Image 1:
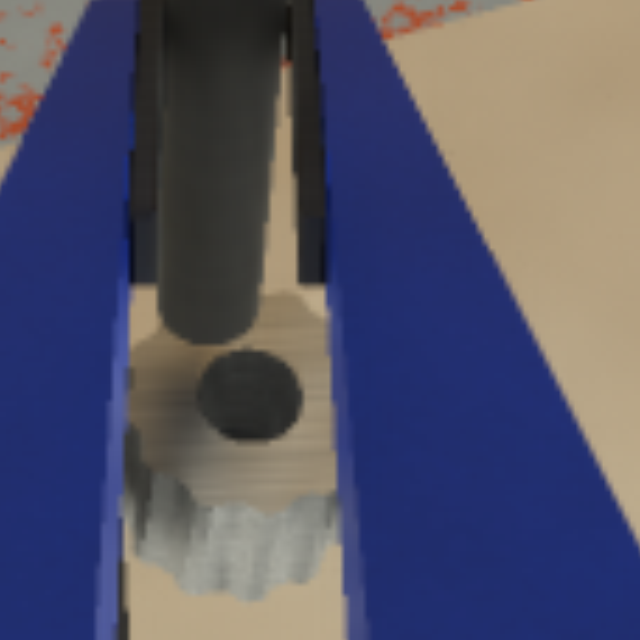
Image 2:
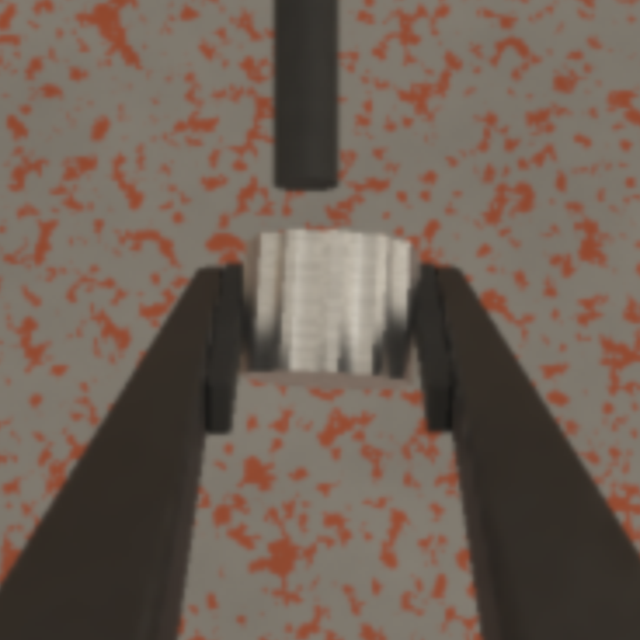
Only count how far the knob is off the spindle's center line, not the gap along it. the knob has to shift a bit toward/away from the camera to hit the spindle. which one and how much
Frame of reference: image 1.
away, 3.1 mm
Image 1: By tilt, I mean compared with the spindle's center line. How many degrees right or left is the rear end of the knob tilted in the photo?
3° left.
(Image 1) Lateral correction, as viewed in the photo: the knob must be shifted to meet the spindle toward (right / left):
Left
